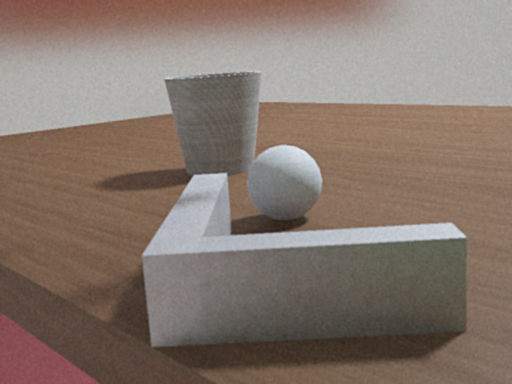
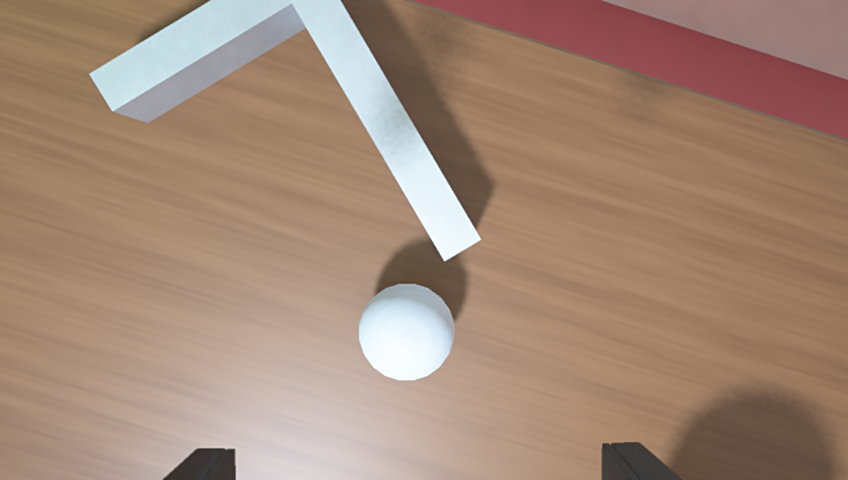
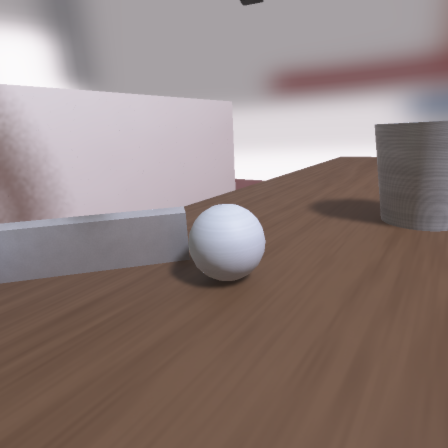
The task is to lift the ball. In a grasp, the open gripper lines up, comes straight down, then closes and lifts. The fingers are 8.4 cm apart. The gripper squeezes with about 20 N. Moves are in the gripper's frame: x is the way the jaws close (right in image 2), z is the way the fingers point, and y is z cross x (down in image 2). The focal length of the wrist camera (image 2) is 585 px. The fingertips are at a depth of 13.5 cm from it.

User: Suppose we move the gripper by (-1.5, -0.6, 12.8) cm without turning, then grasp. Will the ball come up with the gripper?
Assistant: Yes.

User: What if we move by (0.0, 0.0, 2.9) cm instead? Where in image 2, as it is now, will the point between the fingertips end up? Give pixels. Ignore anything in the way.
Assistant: (419, 425)
